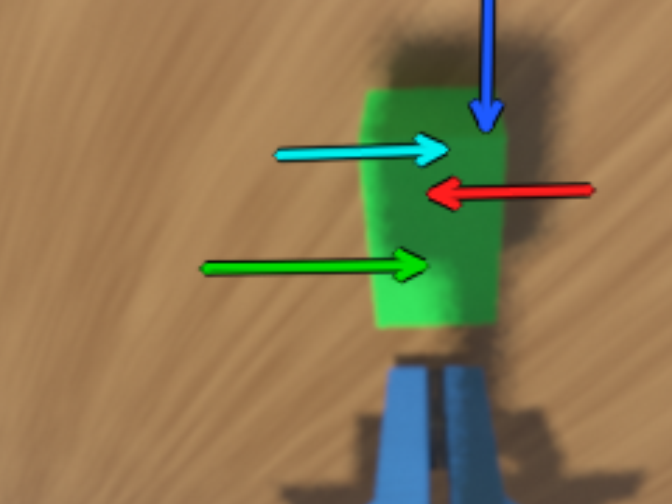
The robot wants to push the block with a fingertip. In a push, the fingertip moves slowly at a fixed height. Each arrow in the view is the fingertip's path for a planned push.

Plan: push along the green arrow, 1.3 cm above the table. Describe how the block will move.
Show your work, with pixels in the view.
The push goes from (205, 268) to (421, 265).
In the view, it goes mostly right.
The center of mass is at (433, 210). Projected to the push's height, it's at (433, 219).
The push's line passes below the center of mass.
Pushing right, below the center of mass, turns it counterclockwise.
Answer: It slides, and turns counterclockwise by about 20° (seen from above).
